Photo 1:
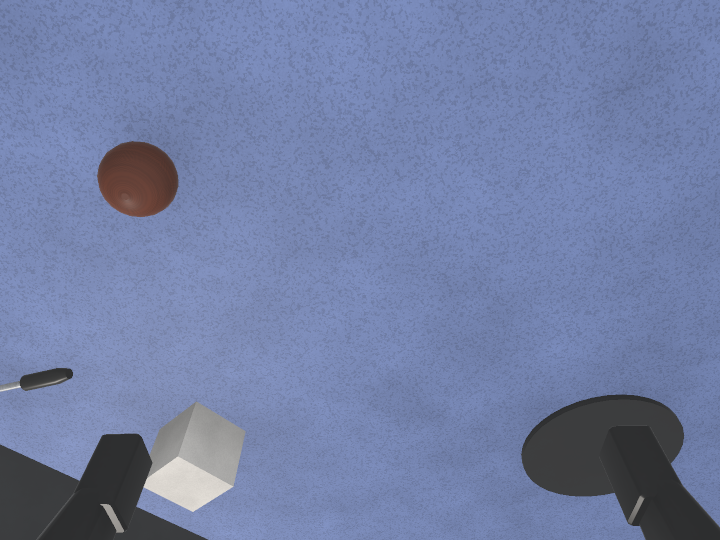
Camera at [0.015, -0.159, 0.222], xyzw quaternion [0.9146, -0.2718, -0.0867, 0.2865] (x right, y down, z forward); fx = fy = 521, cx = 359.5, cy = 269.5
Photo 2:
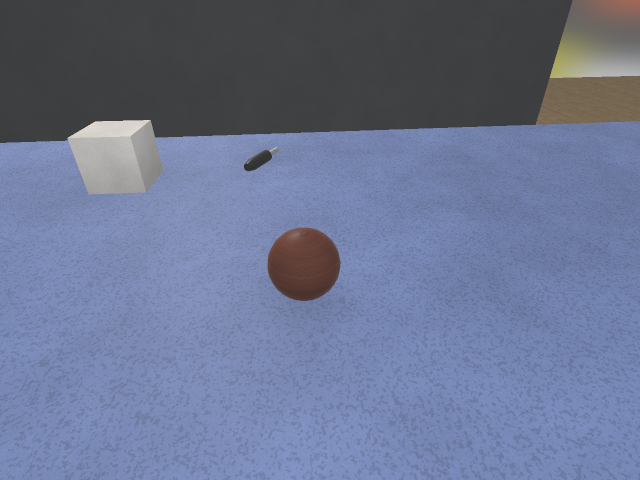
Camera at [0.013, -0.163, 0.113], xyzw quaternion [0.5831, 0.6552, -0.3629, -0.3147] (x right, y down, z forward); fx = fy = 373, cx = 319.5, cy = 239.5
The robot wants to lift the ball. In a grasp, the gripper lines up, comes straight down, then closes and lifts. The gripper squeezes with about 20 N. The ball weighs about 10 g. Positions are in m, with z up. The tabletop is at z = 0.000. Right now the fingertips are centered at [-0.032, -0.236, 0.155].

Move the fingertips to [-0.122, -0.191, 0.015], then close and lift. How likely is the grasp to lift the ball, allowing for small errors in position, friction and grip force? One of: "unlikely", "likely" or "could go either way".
likely

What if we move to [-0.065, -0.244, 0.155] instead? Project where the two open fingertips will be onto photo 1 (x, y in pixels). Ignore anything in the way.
[75, 515] and [475, 509]

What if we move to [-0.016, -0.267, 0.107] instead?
[317, 348] and [630, 342]
